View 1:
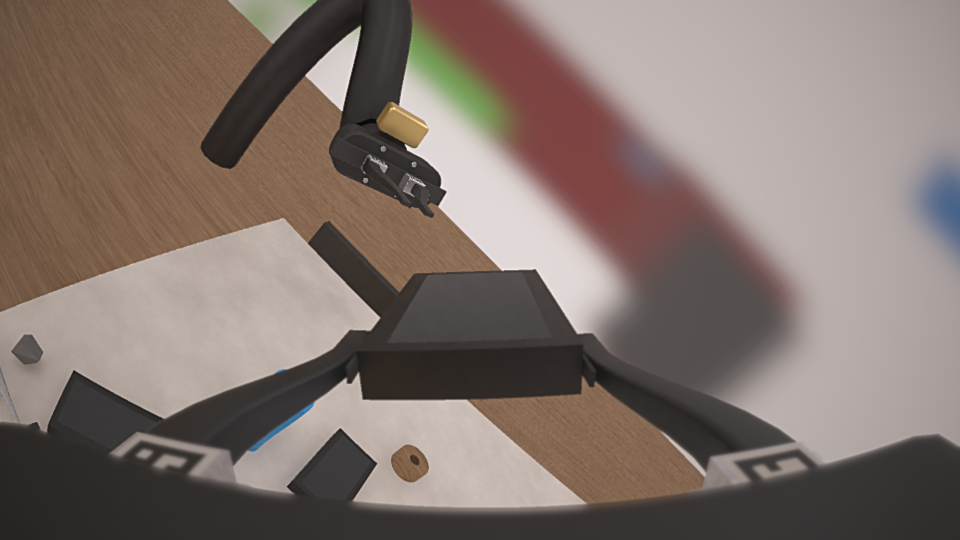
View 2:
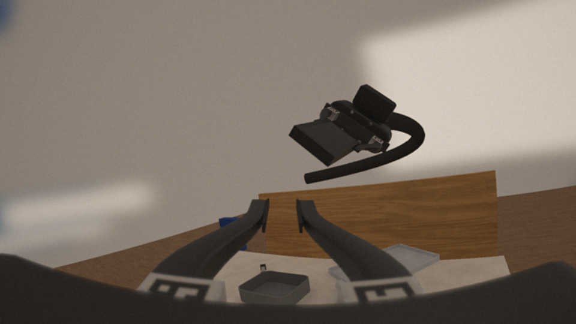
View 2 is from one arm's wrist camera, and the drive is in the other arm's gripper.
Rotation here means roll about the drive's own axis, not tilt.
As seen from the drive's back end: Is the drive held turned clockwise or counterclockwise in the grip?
Counterclockwise
